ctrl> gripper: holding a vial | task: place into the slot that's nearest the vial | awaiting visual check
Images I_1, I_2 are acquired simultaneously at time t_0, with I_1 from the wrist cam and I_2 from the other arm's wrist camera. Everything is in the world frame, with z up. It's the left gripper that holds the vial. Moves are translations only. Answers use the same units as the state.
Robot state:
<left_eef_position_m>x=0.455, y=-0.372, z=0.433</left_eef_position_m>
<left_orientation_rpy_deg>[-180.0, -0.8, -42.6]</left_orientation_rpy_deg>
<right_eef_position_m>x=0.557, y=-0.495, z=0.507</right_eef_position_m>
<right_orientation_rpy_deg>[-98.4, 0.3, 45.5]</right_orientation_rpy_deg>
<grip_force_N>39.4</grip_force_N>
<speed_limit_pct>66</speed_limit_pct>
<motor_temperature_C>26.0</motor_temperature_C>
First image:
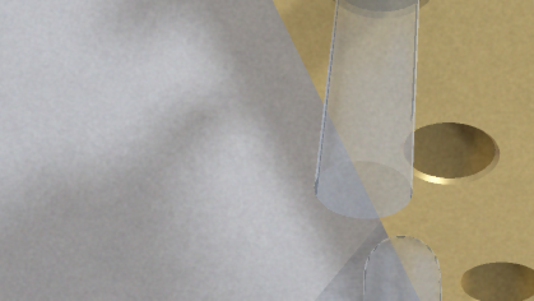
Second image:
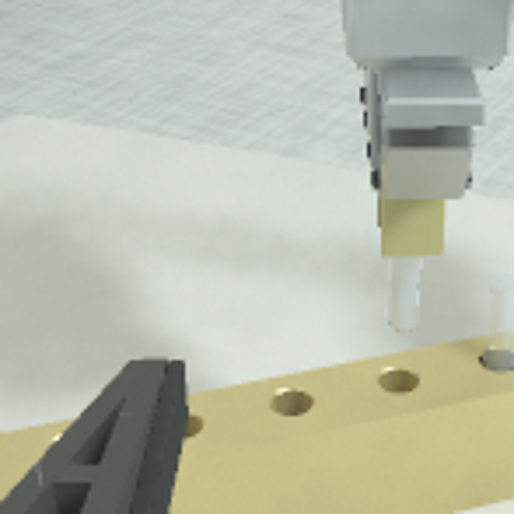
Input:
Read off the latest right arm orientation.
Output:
[-98.4, 0.3, 45.5]

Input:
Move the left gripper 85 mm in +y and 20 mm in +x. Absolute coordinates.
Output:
x=0.475, y=-0.287, z=0.433
